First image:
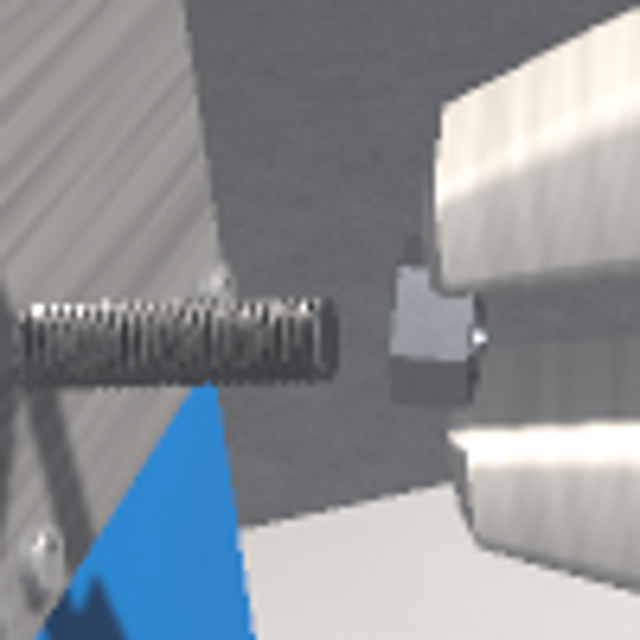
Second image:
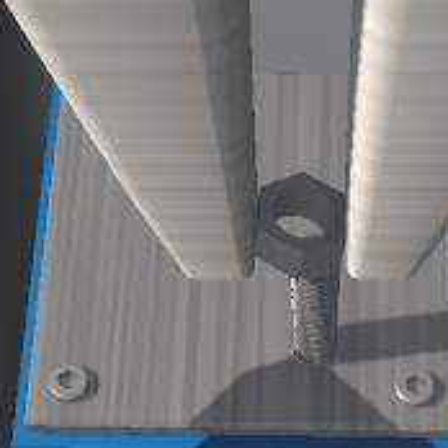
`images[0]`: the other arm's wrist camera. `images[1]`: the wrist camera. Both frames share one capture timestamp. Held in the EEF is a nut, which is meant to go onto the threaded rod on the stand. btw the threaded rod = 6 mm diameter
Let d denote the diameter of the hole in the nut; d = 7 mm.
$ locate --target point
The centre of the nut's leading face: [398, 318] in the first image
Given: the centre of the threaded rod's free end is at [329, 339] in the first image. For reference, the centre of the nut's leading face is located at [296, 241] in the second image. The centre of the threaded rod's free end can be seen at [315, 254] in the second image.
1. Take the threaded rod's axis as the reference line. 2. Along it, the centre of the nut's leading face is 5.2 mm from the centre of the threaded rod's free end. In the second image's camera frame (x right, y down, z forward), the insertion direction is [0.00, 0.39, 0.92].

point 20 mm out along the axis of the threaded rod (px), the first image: [638, 330]
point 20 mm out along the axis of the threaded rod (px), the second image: [317, 140]
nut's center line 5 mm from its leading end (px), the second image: [303, 212]
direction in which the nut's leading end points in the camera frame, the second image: [-0.15, 0.43, 0.89]
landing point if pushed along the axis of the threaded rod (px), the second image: [296, 267]
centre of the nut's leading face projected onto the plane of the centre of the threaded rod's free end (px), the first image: [319, 320]
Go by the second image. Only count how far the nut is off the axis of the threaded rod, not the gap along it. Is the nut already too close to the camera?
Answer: Yes
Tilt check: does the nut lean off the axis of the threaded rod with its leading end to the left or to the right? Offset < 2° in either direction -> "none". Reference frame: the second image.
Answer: left
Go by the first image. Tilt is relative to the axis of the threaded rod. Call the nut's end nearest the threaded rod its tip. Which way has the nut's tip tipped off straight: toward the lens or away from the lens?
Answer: Toward the lens, by 6°.
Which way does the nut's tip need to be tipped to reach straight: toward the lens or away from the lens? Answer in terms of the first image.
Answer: Away from the lens, by 6°.
